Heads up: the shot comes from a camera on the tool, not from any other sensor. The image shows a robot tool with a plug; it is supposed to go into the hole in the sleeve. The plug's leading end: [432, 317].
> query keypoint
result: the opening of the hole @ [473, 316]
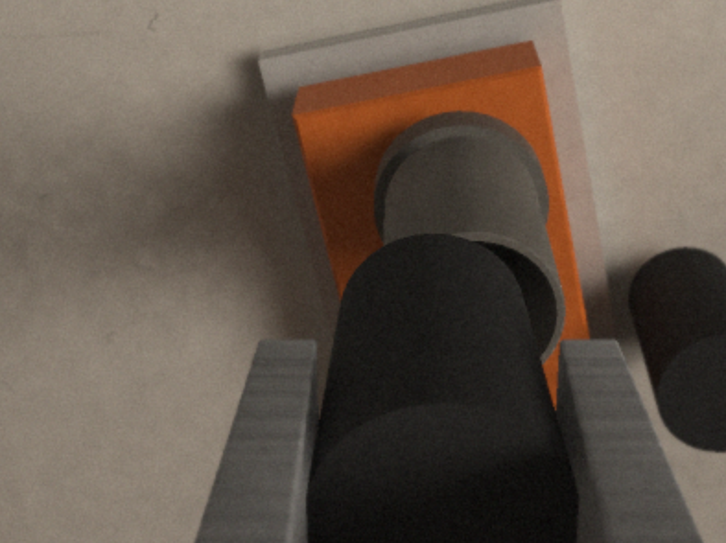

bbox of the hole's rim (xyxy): [390, 241, 557, 387]
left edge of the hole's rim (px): [390, 322]
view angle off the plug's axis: 30 degrees
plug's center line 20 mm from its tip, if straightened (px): [436, 412]
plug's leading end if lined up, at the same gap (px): [485, 420]
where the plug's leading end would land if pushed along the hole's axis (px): [427, 224]
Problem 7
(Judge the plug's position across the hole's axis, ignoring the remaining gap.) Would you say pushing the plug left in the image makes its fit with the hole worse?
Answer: Yes
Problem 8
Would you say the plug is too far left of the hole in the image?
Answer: Yes
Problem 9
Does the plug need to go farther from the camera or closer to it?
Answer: Farther from the camera, by 15.2 mm.
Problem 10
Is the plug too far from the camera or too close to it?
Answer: Too close to the camera, by 15.2 mm.
